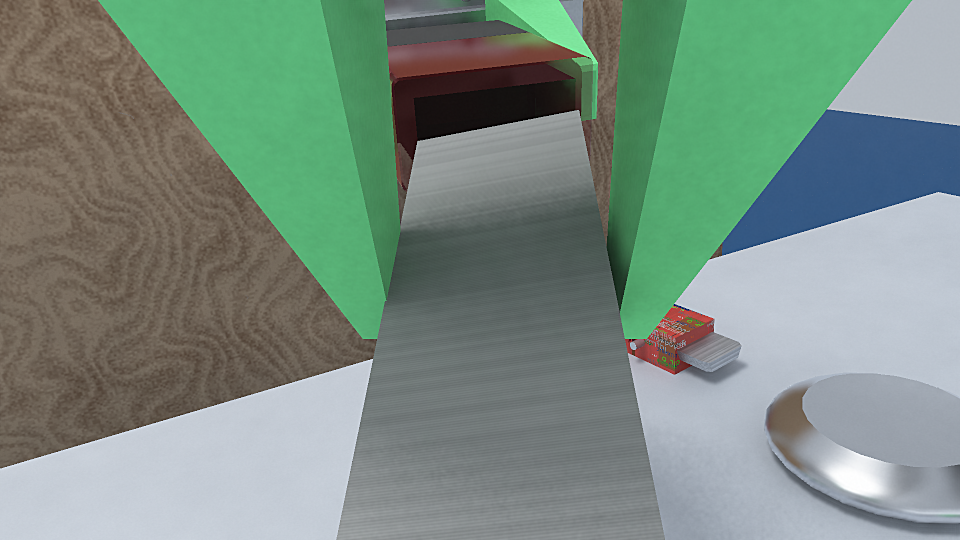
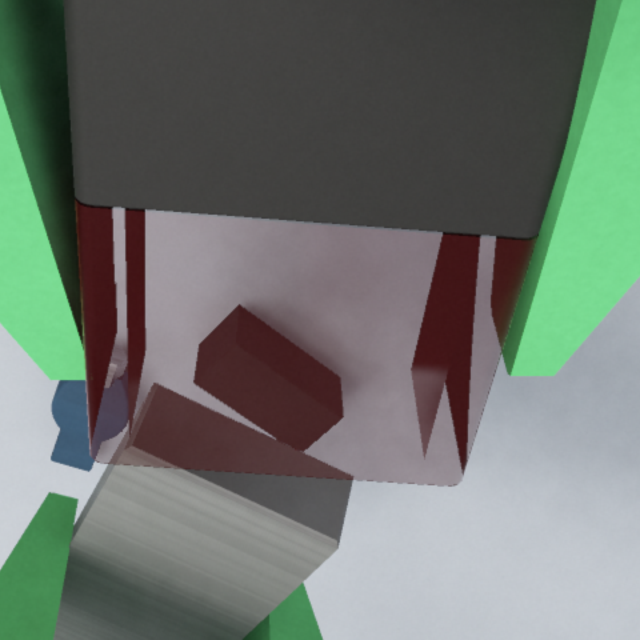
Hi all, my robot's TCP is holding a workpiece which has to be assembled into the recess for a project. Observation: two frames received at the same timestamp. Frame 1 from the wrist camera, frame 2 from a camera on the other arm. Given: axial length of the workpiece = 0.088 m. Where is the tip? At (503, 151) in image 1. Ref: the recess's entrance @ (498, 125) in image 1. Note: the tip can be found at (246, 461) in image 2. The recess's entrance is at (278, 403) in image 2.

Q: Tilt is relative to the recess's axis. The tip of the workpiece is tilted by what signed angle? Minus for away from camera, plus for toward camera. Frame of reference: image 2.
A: +9°
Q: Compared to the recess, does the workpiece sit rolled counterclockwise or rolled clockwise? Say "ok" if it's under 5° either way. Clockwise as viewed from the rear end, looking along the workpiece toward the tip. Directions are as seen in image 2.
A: Counterclockwise
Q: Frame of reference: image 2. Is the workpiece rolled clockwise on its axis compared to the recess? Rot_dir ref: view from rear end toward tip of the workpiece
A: No
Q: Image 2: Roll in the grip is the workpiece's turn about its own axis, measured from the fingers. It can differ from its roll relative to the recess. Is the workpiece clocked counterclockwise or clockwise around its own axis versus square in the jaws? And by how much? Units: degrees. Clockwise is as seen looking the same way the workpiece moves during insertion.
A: Counterclockwise, 11°
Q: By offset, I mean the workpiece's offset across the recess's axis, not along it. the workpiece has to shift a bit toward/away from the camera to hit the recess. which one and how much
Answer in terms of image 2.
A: toward, 1 mm
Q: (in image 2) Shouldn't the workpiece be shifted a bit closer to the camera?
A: Yes
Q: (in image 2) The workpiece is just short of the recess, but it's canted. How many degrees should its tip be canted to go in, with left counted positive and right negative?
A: +19°
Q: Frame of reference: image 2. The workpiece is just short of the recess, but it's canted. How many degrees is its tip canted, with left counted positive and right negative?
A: -19°
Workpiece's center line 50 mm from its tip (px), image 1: (503, 368)
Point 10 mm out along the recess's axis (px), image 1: (516, 141)
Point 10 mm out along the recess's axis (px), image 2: (270, 465)
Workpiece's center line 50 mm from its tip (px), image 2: (125, 617)
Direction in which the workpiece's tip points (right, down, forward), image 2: [0.39, -0.61, -0.69]
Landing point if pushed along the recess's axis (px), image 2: (252, 393)
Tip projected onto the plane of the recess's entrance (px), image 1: (483, 134)
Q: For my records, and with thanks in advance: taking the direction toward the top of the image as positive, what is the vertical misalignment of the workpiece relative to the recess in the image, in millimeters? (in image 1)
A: -1 mm
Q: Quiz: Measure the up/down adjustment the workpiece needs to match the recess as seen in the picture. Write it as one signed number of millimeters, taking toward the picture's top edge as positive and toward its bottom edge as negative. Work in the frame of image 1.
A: +1 mm
